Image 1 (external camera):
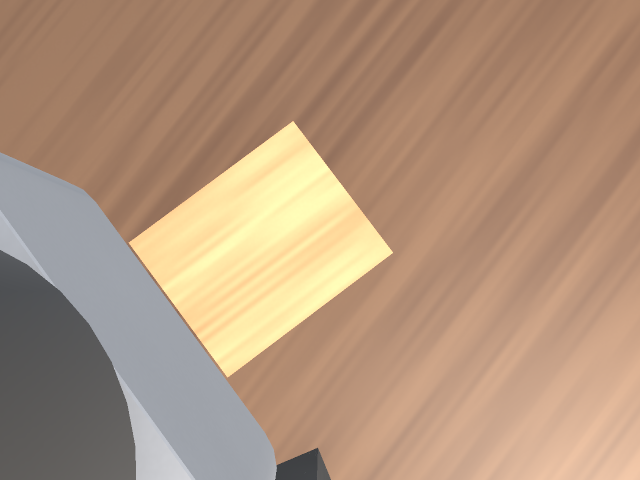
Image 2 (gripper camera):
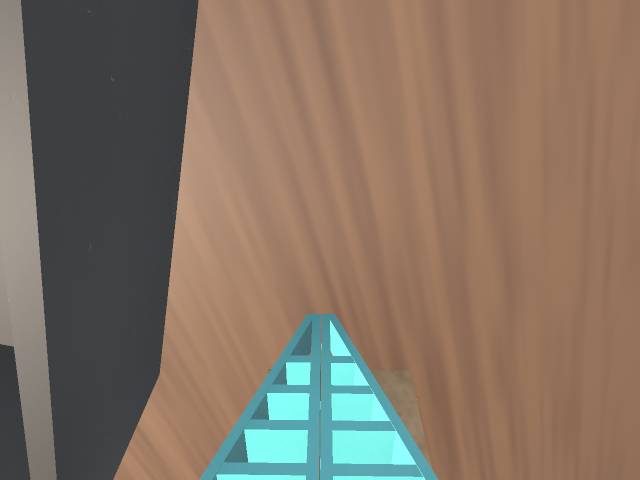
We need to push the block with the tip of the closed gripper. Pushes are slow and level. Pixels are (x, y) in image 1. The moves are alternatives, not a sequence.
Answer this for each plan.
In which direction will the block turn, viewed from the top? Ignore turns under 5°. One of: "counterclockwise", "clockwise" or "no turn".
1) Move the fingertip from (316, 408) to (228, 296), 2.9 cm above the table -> clockwise
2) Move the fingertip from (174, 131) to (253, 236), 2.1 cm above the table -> no turn
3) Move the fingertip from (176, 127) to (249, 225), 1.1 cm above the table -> no turn
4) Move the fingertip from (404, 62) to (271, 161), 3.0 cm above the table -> counterclockwise
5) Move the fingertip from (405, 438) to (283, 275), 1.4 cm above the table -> no turn
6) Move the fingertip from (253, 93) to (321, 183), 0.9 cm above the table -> clockwise
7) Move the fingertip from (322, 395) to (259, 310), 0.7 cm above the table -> clockwise
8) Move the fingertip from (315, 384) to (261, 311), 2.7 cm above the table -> clockwise
